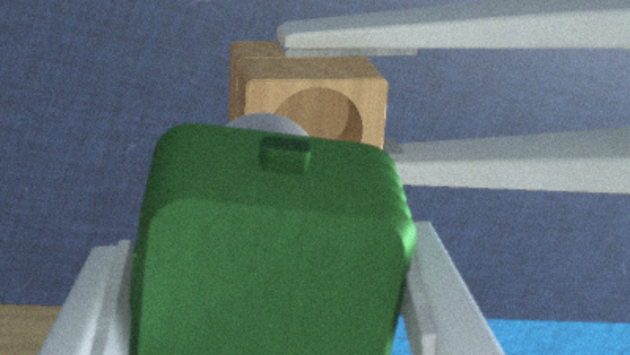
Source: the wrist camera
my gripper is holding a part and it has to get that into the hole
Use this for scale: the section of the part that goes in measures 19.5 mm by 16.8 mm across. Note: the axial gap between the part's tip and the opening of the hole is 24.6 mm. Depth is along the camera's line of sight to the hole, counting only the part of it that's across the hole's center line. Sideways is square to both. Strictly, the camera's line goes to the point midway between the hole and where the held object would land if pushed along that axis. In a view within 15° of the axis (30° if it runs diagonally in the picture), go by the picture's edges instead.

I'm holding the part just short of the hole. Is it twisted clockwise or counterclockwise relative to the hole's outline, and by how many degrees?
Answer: Clockwise, 5 degrees.
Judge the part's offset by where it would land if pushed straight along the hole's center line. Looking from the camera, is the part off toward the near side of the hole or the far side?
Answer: Near side
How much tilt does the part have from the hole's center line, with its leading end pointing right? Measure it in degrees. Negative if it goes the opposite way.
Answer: 8
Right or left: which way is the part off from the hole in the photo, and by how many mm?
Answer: Left, 9.9 mm
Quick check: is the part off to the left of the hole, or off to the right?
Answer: It's off to the left.
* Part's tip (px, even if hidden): (262, 163)
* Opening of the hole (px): (315, 133)
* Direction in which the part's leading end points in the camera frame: [-0.06, -0.48, 0.88]
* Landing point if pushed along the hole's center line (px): (241, 108)
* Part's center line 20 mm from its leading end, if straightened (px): (284, 220)
